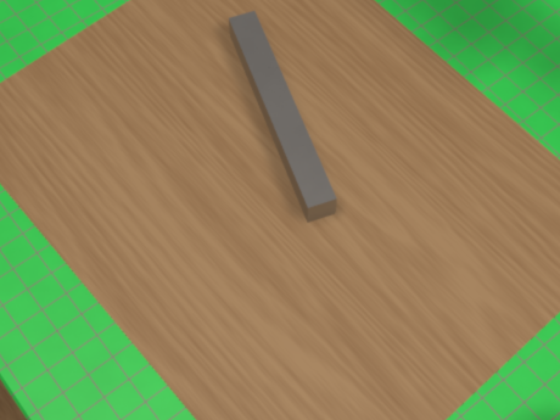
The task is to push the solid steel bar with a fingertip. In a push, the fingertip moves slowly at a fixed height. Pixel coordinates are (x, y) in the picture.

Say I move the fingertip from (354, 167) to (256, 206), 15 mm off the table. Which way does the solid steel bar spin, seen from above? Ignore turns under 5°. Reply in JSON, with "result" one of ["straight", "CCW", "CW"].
{"result": "CW"}
